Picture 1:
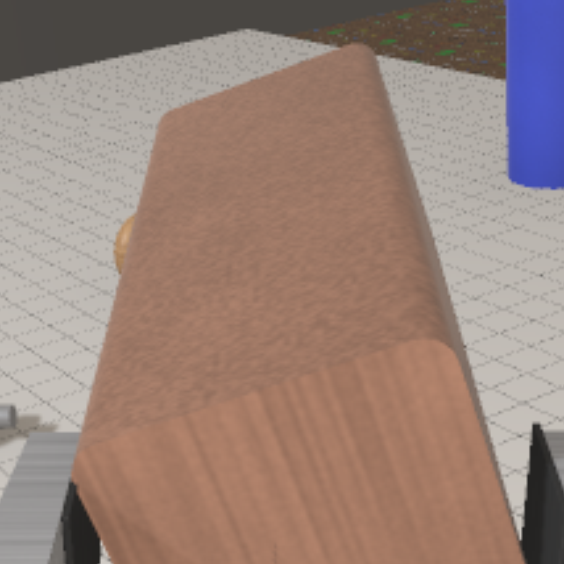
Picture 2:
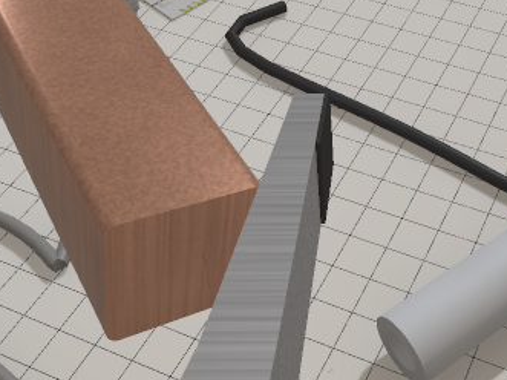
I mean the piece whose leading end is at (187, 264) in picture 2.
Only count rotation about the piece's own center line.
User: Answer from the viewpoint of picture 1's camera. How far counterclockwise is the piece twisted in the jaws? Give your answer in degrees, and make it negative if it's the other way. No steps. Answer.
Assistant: 20
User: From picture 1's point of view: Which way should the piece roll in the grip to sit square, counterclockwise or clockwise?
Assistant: clockwise
